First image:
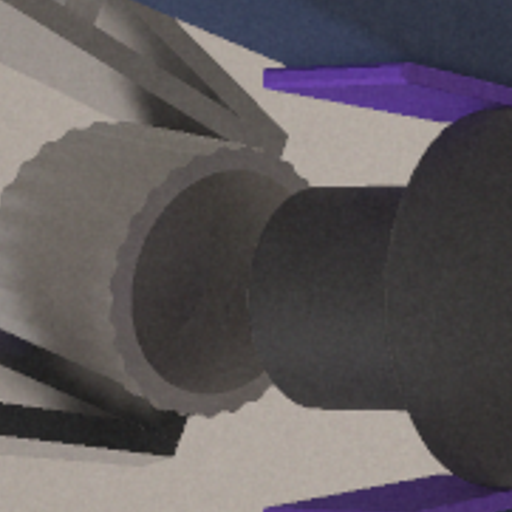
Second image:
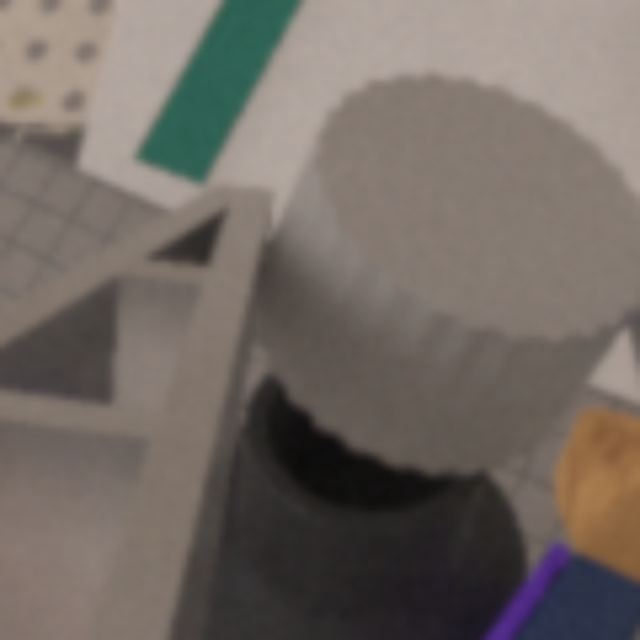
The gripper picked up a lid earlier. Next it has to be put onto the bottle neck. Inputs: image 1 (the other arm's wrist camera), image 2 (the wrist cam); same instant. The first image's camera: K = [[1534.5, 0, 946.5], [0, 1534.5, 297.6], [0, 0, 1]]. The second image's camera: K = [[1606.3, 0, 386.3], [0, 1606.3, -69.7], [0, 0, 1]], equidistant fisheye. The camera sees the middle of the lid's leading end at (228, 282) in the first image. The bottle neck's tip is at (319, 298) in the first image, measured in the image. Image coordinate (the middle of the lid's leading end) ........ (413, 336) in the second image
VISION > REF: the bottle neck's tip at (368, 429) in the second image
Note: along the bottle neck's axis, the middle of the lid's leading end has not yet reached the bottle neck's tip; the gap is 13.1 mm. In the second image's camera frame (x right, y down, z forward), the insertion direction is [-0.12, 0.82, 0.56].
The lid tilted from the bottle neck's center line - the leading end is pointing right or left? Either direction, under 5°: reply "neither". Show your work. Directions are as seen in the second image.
Leading end at (413, 336)
10 mm back along its center line: (453, 264)
If it were straight, that would be at (428, 261)
The difference has a component of 25.2 px right
At about 11.45 px/mm, that's 25.2 / 11.45 = 2.2 mm
Its tail end leans asin(2.2 / 10) = 13° that way, so its leading end points left
Final answer: Left
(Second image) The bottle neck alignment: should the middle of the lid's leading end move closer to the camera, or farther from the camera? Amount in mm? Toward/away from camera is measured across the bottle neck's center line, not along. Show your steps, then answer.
The second image: leading end at (413, 336), bottle neck at (368, 429)
The first image: leading end at (228, 282), bottle neck at (319, 298)
Let g be the gap along the axis, d the offset away from the second image's camera, and s the offset to the right in the second image
s ≈ 2.5 mm
In the second image it looks 9.2 mm out along the axis: 0.62 g + 0.78 d - 0.01 s = 9.2
In the first image it looks 9.4 mm out along the axis: 0.82 g - 0.53 d - 0.23 s = 9.4
Solving: g = 13.1 mm, d = 1.4 mm
Final answer: 1.4 mm closer
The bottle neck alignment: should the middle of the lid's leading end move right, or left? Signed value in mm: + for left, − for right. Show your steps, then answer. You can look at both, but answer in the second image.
Leading end at (413, 336), bottle neck at (368, 429)
Gap along the axis ≈ 13.1 mm
Pushed straight on, it lands at (395, 423)
Its miss has a component of 25.7 px right
Scale that way ≈ 10.34 px/mm
Offset = 25.7 / 10.34 = 2.5 mm
Final answer: 2.5
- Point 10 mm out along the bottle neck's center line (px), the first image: (239, 298)
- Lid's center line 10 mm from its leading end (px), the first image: (162, 266)
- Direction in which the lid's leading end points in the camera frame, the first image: [0.92, 0.19, -0.34]
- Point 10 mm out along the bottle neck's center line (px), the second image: (380, 363)
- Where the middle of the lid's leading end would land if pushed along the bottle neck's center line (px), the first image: (331, 282)
